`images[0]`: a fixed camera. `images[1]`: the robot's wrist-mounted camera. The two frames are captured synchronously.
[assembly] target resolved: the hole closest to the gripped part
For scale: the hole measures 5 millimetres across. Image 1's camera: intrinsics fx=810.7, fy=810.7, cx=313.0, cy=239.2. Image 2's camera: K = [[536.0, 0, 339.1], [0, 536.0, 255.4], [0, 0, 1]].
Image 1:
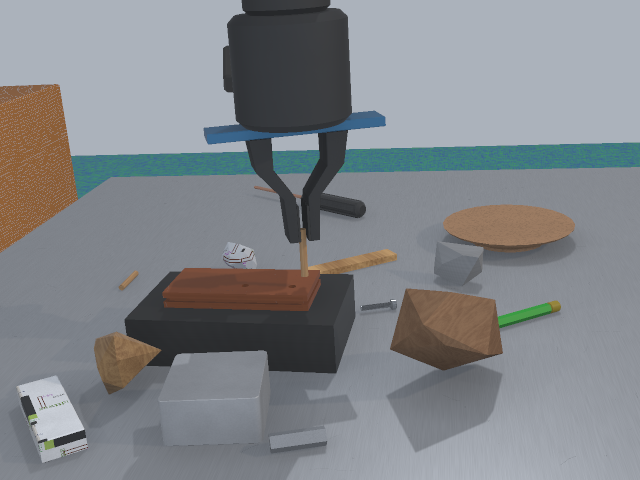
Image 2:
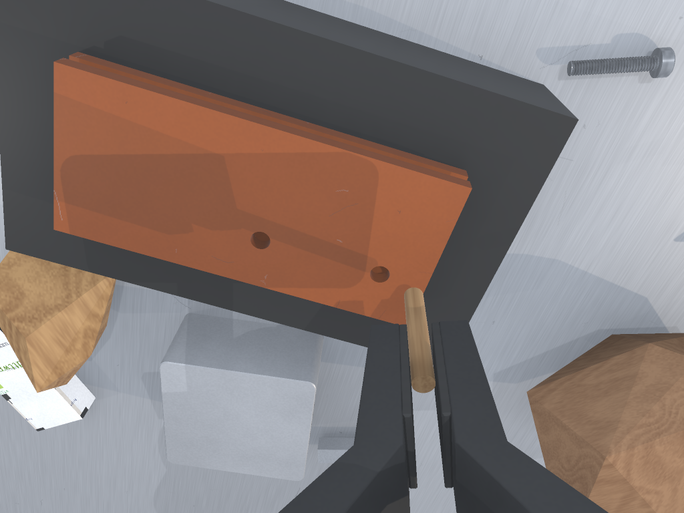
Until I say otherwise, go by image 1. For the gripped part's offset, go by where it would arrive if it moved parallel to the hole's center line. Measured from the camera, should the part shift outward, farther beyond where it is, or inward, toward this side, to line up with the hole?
Outward

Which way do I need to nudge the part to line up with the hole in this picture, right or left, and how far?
Left, 8.4 mm

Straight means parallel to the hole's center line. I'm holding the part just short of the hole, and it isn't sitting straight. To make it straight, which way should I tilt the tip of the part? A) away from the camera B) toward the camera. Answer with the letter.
A

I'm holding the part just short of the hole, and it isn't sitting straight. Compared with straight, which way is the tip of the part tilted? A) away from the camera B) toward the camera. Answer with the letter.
B
